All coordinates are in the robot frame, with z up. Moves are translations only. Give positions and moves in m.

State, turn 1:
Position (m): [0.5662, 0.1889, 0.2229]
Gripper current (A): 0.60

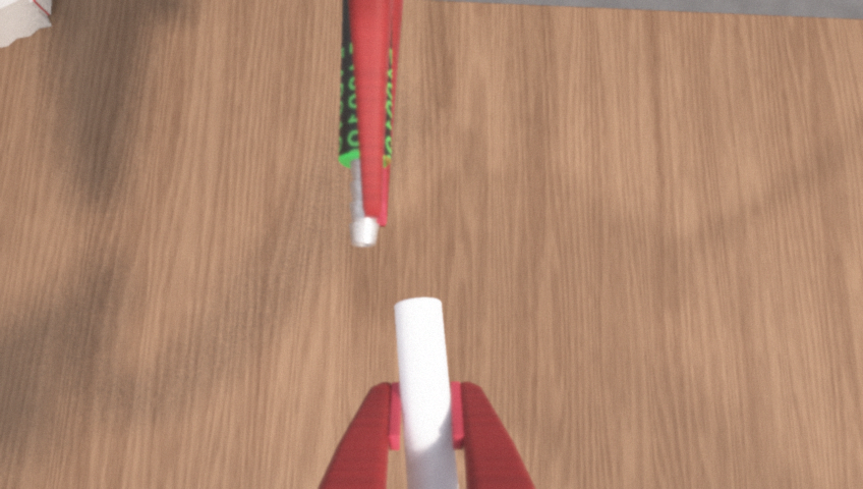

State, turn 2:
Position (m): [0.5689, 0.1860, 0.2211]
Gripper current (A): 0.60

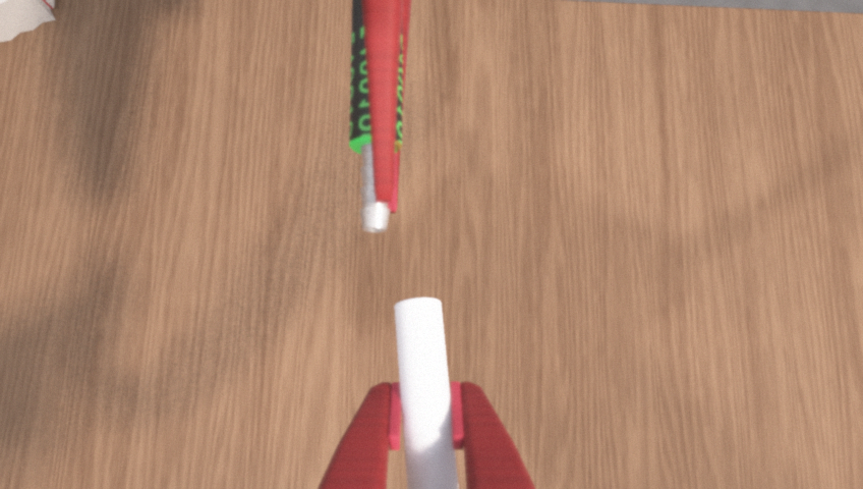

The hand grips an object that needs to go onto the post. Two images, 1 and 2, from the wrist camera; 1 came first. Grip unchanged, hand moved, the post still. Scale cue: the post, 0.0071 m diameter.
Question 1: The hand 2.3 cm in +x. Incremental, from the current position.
[0.0230, 0.0000, 0.0000]
